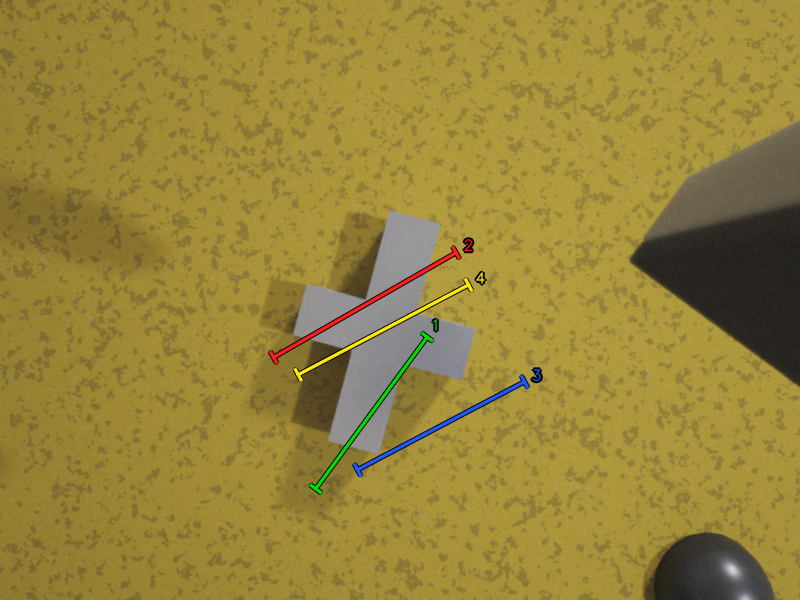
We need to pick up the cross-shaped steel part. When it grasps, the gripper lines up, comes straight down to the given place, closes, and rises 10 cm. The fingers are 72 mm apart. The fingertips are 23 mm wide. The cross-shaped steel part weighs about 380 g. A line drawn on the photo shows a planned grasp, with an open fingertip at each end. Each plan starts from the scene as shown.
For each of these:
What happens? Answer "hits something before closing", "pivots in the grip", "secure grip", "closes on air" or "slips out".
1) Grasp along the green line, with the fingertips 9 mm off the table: hits something before closing
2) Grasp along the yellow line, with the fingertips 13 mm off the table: secure grip
